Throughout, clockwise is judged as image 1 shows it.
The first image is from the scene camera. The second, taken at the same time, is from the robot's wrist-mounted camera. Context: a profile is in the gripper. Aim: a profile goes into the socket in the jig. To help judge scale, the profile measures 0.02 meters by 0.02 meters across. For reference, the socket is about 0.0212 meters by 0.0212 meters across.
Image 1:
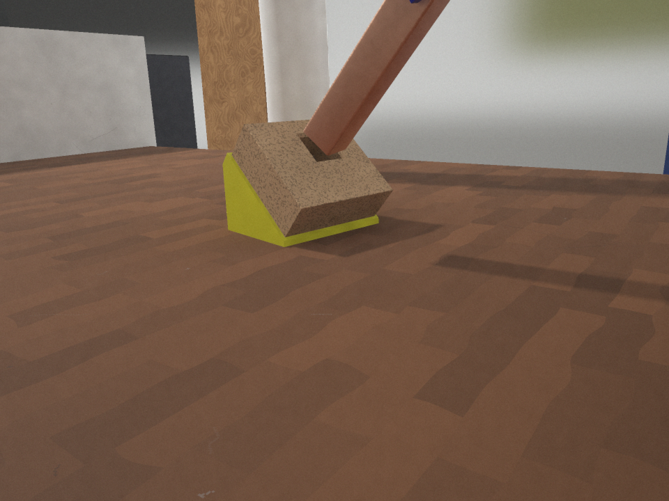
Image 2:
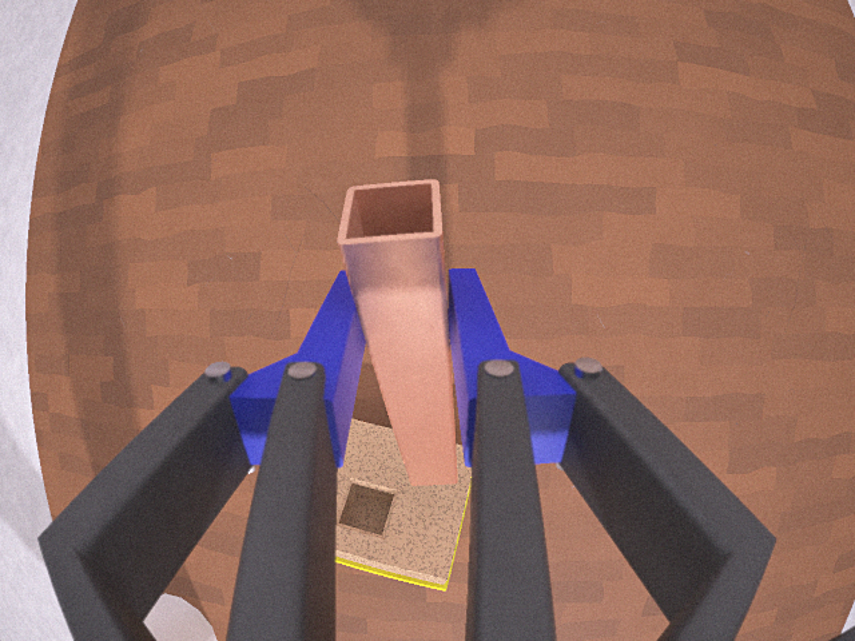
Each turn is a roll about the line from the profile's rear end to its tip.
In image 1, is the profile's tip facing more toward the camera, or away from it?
away
